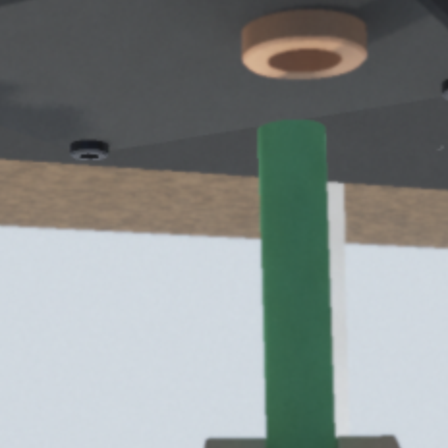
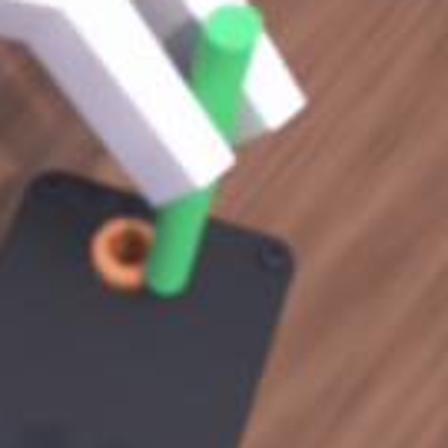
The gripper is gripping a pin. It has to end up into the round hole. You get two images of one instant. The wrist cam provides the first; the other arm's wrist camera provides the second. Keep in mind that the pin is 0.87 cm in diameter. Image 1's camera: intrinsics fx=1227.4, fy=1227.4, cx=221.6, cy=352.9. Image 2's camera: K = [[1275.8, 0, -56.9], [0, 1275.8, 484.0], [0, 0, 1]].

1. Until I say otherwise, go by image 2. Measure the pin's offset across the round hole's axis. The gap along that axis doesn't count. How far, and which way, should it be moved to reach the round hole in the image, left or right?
8.8 mm left
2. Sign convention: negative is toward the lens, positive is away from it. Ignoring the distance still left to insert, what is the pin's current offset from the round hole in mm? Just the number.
-6.7
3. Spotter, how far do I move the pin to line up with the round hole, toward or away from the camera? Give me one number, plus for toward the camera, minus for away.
-6.7 mm
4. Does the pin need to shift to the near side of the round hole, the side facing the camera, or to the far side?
far
